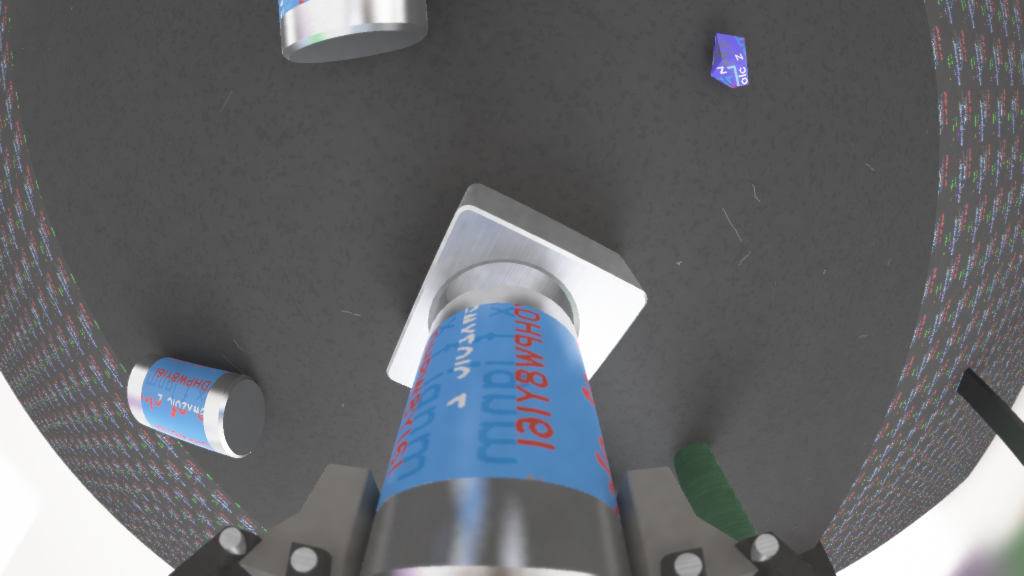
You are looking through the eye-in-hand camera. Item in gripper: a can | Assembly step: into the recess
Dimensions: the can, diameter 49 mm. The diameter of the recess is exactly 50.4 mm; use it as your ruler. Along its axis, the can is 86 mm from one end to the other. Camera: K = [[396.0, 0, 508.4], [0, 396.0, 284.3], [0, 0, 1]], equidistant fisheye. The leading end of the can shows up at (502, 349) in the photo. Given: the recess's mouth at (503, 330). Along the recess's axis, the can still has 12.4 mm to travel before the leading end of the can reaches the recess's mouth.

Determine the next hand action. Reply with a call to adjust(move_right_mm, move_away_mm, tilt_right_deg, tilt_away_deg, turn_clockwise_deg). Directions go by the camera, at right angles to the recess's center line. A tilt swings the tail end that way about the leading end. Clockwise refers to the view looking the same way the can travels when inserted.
adjust(0.2, 0.4, 0, 0, 0)
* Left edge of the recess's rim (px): (433, 328)
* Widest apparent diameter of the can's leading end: 136 px
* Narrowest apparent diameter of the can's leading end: 111 px
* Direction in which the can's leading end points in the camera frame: [0.00, -0.44, 0.90]
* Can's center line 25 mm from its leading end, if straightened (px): (501, 401)
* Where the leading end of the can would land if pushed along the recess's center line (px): (503, 329)
